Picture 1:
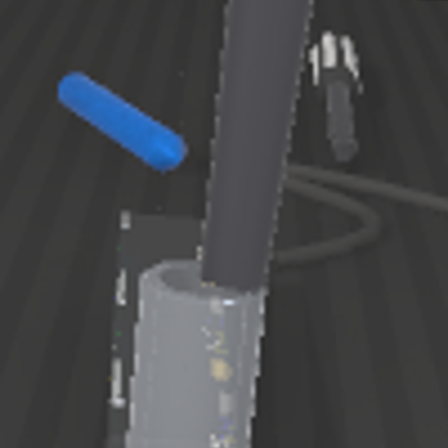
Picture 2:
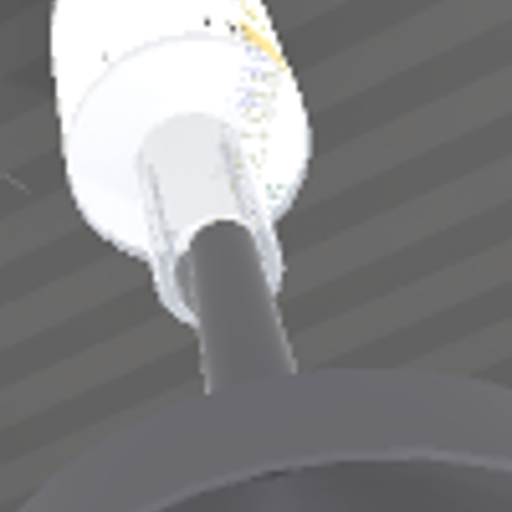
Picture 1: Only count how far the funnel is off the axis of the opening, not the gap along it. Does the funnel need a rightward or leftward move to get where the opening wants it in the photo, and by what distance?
Leftward, 3.4 mm
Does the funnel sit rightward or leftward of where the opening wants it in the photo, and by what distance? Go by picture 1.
Rightward, 3.4 mm
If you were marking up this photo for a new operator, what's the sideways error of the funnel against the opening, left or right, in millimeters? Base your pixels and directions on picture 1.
Right, 3.4 mm
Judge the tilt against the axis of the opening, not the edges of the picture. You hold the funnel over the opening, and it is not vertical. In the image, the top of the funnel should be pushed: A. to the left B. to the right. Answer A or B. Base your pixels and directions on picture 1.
A
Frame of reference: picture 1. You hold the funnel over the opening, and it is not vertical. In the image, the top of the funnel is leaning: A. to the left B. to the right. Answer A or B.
B
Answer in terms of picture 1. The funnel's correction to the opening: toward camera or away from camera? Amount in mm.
Away from camera, 1.6 mm.
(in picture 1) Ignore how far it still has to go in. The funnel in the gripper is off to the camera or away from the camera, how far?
To the camera, 1.6 mm.
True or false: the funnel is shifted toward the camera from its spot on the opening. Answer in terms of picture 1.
True
